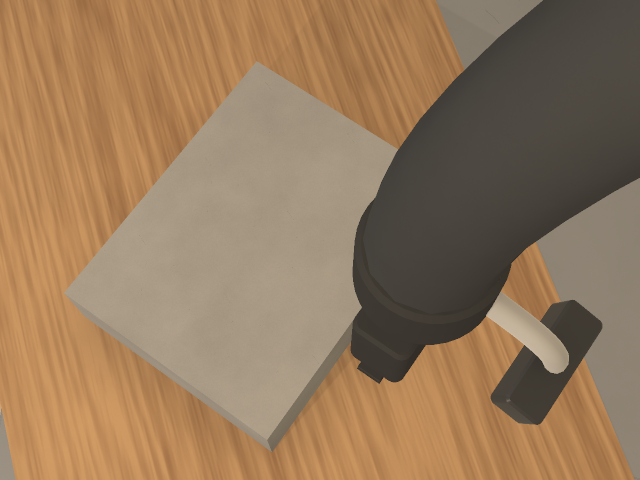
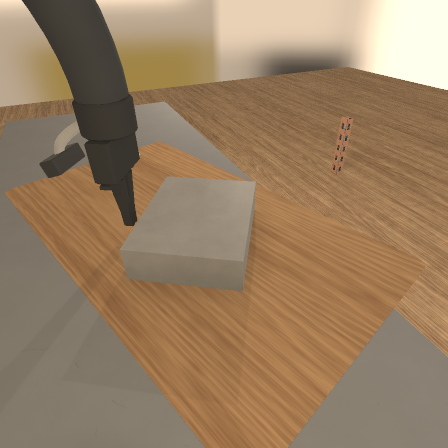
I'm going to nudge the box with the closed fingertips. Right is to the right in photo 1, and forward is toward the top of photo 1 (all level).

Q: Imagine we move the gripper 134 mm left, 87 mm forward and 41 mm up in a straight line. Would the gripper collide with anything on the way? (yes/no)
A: yes
